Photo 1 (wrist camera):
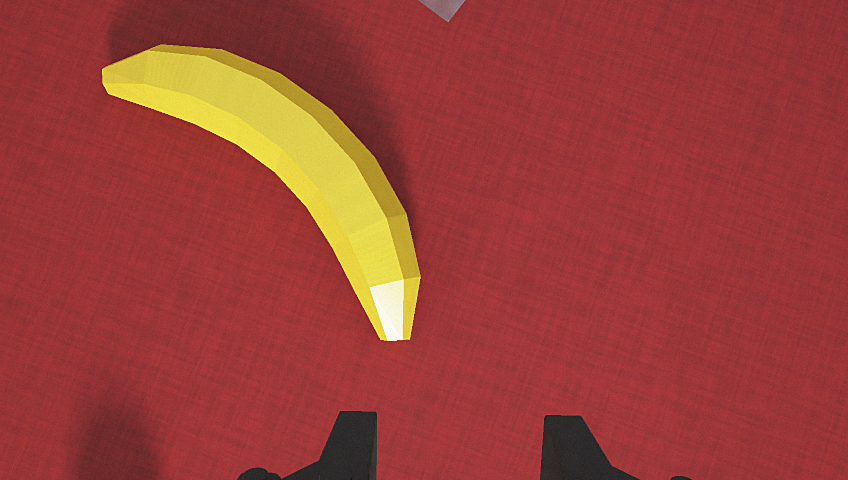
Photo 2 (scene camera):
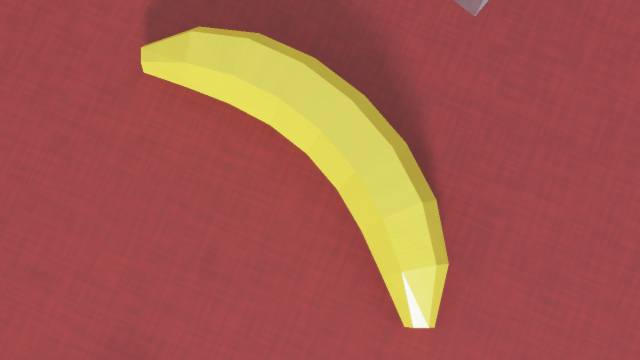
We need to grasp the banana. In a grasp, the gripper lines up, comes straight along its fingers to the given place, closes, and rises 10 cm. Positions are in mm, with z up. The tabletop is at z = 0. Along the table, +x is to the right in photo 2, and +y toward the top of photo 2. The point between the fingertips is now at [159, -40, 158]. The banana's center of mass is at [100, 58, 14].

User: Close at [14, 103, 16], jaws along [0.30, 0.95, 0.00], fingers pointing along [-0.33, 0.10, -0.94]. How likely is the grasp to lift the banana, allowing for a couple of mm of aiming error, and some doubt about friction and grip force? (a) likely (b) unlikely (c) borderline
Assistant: b
